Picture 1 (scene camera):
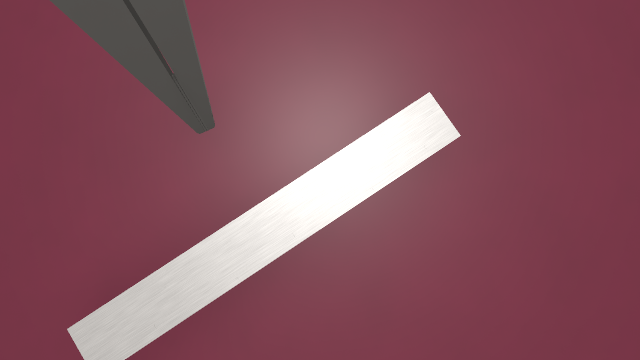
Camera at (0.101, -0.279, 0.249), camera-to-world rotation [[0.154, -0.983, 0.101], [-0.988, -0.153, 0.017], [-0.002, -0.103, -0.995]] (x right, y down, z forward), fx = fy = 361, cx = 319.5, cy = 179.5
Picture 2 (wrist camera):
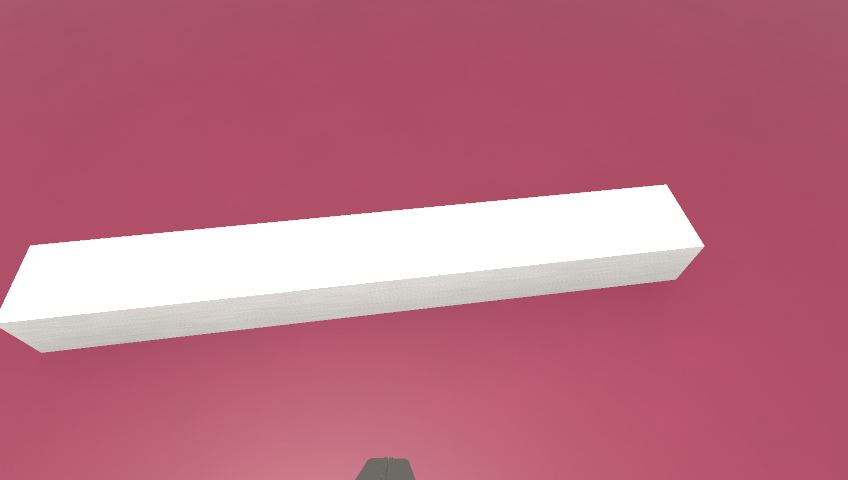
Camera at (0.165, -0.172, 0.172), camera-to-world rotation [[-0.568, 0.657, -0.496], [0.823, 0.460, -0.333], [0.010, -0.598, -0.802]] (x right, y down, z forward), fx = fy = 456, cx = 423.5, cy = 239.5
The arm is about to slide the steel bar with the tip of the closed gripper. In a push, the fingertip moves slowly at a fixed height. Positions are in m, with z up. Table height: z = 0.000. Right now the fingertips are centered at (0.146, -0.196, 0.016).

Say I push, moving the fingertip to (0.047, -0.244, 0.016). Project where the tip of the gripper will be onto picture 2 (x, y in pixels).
(436, 201)

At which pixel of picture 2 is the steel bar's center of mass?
(372, 263)

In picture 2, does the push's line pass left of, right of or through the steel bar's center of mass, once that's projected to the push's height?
Right of it

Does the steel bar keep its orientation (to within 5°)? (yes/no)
no

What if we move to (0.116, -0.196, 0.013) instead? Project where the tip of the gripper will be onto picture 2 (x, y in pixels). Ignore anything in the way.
(442, 387)

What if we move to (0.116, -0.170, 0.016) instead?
(508, 429)

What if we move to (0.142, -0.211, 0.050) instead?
(345, 389)
